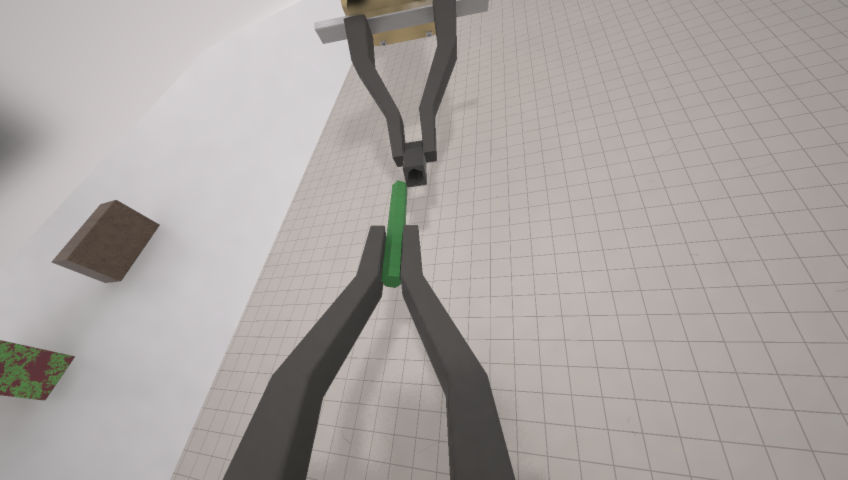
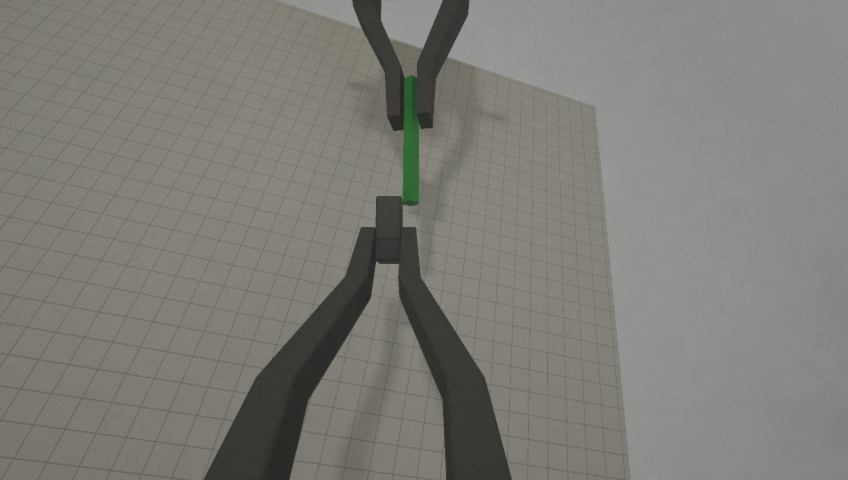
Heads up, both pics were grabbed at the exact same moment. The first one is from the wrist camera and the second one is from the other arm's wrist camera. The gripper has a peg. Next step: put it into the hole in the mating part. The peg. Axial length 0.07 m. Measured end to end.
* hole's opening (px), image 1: (415, 176)
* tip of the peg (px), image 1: (400, 186)
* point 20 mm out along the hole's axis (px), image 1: (414, 197)
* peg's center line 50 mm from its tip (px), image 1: (394, 248)
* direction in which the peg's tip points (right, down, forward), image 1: [0.00, -0.68, 0.73]
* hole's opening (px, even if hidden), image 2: (390, 200)
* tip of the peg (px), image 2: (410, 203)
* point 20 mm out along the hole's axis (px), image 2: (390, 162)
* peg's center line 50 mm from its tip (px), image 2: (411, 113)
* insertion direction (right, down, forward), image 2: [0.00, 0.98, -0.21]
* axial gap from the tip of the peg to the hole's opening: 0 mm
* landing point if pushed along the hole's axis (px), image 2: (410, 203)
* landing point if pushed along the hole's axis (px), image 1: (400, 186)
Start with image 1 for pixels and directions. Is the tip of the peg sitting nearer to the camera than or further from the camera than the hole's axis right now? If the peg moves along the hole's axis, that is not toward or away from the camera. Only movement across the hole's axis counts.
further
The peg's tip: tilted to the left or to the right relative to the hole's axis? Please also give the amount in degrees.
0°
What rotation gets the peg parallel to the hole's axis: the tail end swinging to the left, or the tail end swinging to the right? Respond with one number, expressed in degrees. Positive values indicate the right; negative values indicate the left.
0
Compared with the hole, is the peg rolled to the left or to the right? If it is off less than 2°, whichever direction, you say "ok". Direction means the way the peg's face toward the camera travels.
left
